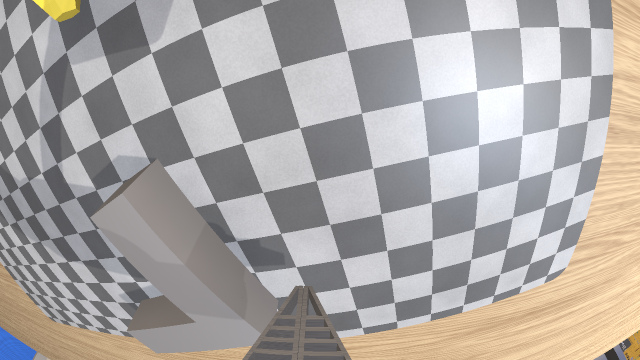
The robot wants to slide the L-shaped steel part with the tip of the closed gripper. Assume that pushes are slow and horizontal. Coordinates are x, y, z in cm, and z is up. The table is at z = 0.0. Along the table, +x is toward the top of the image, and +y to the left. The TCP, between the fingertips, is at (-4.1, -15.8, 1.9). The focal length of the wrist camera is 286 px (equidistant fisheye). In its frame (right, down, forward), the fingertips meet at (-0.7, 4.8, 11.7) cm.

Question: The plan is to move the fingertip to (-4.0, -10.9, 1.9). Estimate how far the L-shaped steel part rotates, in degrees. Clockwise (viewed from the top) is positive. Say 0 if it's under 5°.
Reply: -11
